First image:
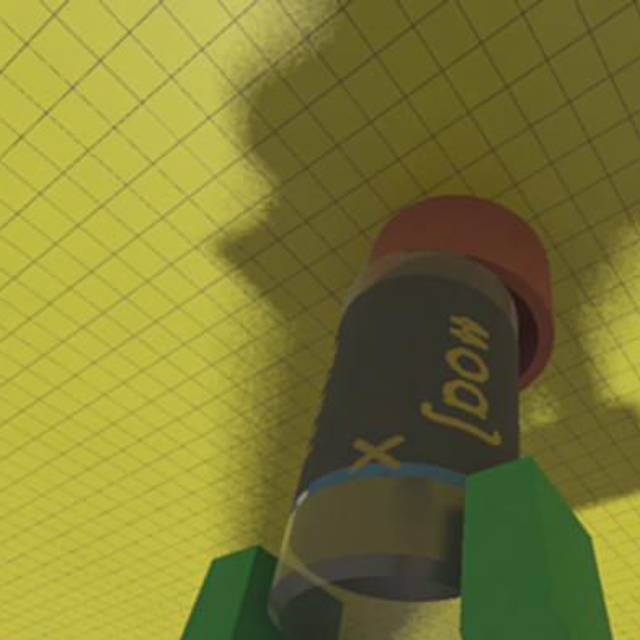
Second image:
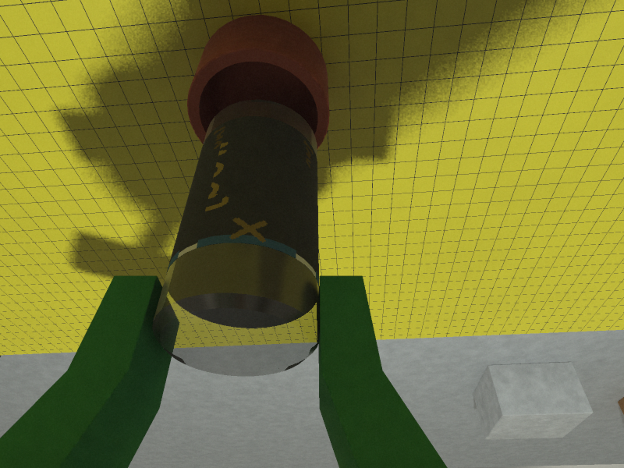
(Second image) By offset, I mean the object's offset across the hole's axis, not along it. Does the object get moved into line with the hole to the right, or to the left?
left
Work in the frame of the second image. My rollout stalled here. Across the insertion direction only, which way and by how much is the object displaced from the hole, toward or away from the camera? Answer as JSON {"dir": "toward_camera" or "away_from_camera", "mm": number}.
{"dir": "away_from_camera", "mm": 8.6}
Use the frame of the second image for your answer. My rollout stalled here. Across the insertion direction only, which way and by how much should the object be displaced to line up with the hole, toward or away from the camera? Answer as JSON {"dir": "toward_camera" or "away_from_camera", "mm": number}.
{"dir": "toward_camera", "mm": 8.6}
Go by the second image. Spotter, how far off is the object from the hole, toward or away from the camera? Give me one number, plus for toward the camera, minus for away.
-8.6 mm
